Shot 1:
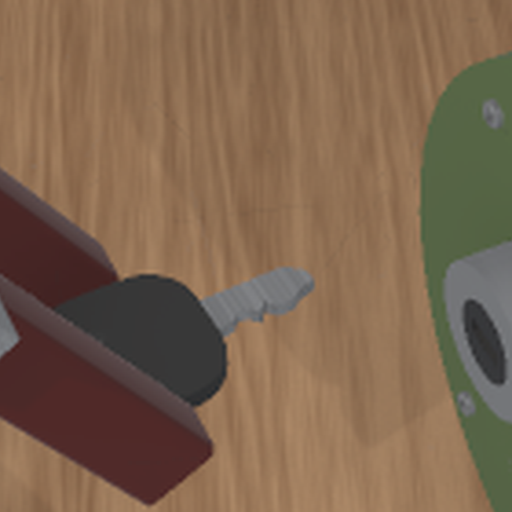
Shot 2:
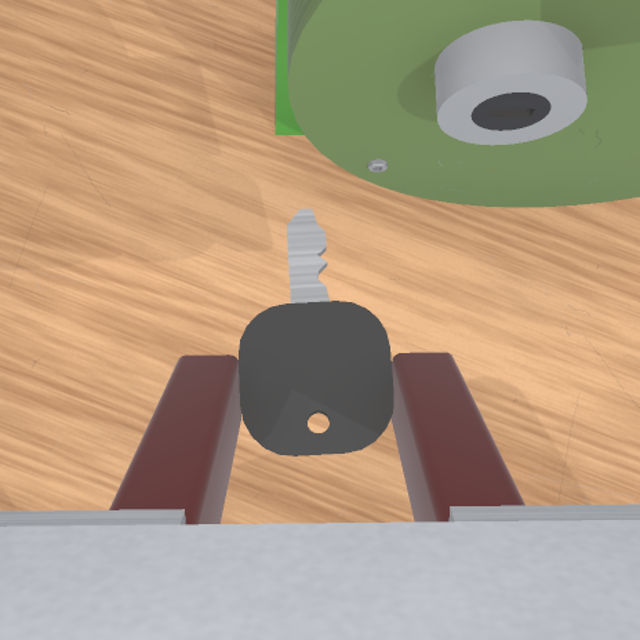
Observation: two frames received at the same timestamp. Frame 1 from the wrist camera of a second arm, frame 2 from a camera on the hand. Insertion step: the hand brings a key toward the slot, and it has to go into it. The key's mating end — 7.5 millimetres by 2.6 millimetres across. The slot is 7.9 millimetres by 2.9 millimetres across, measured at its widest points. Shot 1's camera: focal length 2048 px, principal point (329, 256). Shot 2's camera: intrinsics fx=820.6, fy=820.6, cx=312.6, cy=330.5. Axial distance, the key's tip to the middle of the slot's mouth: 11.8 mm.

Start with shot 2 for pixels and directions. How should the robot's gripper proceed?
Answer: Swing the key's rear end 3° left, pivoting on its tip. Roll it 3° clockwise, as seen from its rear end. Move the key 37.5 mm right and 10.9 mm closer to the camera. Then push it straight in.
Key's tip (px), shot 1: (310, 279)
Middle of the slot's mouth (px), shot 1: (484, 342)
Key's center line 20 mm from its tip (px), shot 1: (199, 325)
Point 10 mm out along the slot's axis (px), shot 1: (424, 365)
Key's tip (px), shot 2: (305, 211)
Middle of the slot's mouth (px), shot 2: (510, 112)
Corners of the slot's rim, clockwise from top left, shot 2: (490, 107), (535, 108), (530, 116), (486, 115)
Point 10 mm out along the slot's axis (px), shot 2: (514, 165)
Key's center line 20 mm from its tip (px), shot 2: (312, 314)
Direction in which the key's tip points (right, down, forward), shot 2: [-0.06, -0.97, 0.23]
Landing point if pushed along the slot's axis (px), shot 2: (305, 153)
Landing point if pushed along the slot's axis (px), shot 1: (376, 256)
